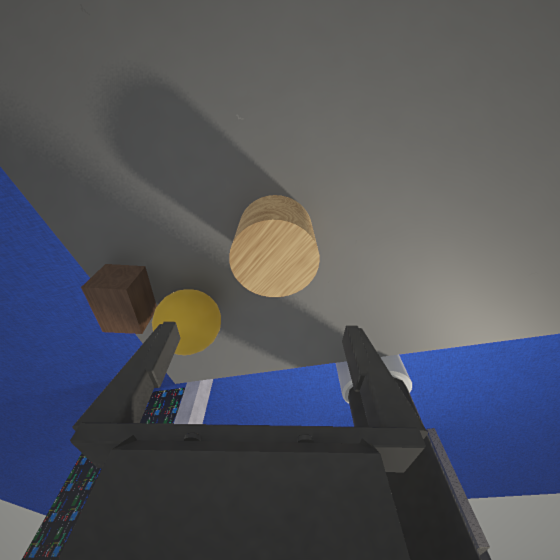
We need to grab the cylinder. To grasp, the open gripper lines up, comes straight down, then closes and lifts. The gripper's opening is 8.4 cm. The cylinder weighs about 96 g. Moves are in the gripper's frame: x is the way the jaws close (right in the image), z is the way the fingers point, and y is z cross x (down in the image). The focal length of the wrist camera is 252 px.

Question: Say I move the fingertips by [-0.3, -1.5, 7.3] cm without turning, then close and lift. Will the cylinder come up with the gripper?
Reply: Yes.

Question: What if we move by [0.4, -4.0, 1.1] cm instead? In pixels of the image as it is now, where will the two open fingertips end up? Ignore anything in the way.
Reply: [176, 251] and [362, 255]

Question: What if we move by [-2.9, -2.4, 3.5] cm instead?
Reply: [139, 253] and [288, 256]

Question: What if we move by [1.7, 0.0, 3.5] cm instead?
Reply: [224, 288] and [358, 291]

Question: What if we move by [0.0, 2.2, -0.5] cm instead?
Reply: [184, 365] and [338, 367]

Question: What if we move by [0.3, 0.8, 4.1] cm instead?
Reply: [205, 292] and [332, 295]

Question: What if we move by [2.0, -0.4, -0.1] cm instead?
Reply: [217, 326] and [385, 330]

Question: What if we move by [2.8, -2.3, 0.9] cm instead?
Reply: [233, 285] and [404, 288]
